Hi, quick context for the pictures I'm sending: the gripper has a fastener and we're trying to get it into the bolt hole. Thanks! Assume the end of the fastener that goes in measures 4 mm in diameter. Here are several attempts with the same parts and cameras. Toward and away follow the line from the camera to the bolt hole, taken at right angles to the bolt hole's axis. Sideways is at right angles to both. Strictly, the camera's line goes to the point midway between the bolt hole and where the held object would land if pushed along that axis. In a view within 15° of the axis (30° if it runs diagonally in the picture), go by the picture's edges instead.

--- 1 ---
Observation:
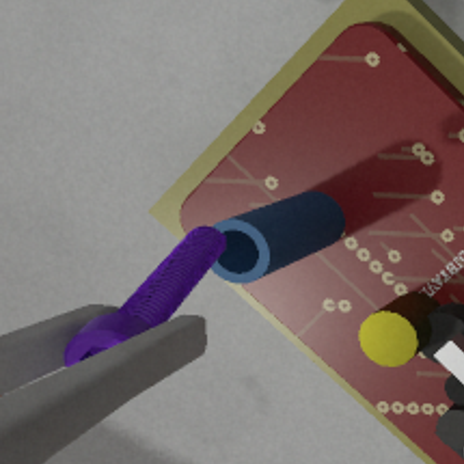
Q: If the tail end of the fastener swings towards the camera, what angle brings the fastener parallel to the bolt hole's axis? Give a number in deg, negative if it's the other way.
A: -11

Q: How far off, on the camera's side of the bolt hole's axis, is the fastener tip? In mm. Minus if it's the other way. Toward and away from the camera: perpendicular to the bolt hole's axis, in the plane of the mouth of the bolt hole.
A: 1.9

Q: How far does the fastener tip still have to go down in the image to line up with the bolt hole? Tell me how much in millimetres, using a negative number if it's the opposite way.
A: 2.4

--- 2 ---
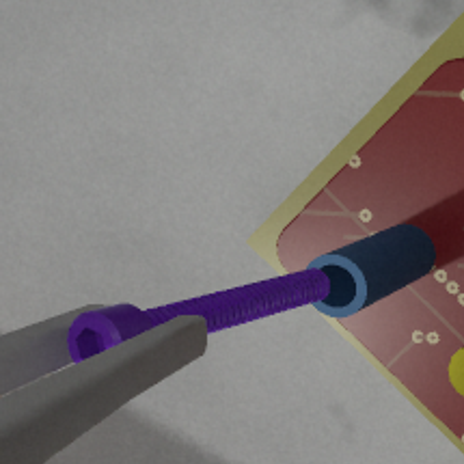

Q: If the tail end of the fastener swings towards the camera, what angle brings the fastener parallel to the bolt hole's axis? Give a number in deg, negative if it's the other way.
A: 7

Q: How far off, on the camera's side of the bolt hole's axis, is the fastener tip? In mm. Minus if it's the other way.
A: 2.2

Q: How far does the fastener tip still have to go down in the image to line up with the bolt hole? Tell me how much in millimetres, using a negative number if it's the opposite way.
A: 1.1

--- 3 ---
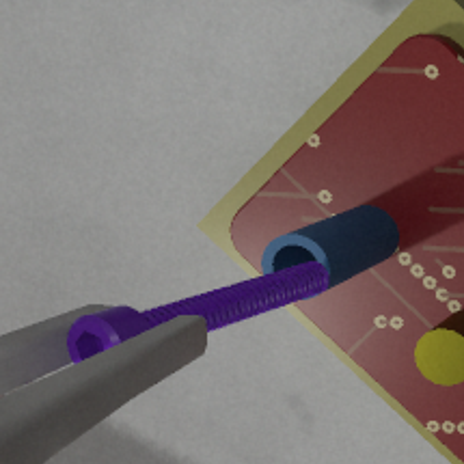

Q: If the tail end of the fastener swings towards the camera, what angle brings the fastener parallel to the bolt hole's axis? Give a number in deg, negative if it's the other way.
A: 11

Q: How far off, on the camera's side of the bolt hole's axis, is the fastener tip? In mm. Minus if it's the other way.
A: 3.1

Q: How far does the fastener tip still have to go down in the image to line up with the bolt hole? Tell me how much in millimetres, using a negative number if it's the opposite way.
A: -2.0

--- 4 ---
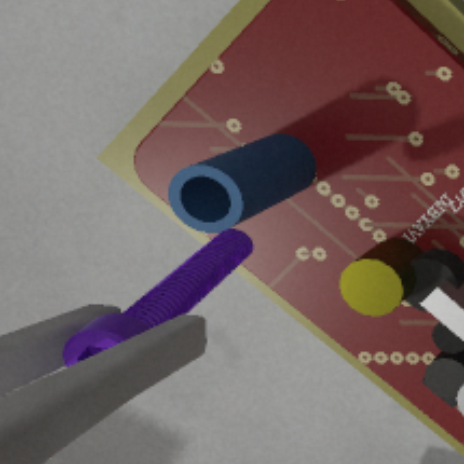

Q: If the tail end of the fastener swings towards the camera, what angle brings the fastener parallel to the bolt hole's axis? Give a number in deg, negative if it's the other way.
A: -2

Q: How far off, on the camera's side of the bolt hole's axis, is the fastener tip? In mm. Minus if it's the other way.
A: 0.1

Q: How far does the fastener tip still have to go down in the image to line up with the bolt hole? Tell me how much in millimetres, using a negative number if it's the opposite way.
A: -5.8

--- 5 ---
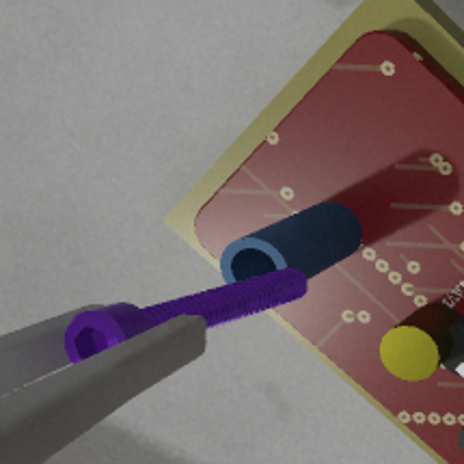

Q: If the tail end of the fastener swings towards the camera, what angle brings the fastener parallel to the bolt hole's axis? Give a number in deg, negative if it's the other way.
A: 1

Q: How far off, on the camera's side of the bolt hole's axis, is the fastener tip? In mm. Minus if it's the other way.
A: 4.9

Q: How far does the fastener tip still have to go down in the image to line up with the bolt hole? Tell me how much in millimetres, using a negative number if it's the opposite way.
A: -3.4

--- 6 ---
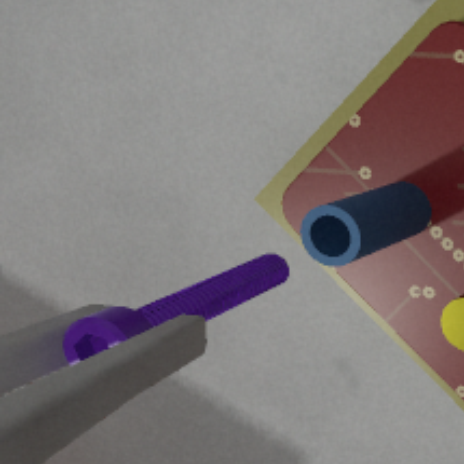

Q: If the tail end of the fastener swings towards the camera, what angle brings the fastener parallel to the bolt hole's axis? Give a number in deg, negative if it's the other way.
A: -4

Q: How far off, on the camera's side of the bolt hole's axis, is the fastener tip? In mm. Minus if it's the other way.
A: 0.1

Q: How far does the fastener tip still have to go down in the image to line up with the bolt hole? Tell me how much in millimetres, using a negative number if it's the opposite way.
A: -1.3

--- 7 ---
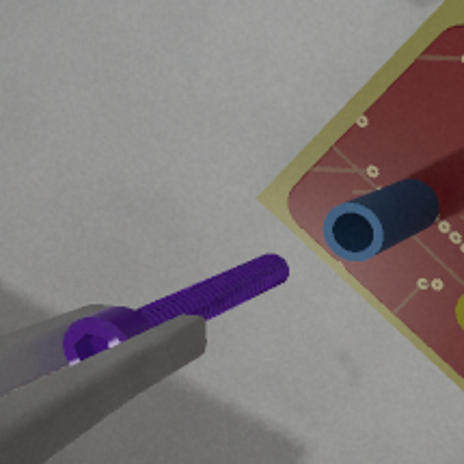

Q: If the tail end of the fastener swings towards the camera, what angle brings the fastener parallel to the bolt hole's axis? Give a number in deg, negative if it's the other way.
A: 0

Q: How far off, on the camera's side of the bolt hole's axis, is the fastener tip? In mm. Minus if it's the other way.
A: 0.0

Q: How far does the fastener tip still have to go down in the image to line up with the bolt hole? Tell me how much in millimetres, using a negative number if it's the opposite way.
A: 0.0
